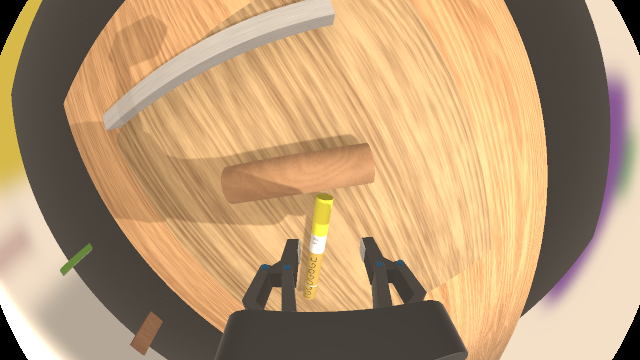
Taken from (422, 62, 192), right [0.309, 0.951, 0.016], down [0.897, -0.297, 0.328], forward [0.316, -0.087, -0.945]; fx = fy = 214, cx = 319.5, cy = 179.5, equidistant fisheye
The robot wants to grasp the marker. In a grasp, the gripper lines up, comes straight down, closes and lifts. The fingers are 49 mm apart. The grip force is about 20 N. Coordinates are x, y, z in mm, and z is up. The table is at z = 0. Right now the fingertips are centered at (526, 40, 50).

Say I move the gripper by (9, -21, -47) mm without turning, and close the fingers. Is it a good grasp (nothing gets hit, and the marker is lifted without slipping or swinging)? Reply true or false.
true

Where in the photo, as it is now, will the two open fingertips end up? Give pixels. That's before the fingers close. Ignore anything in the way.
(288, 230) and (335, 230)
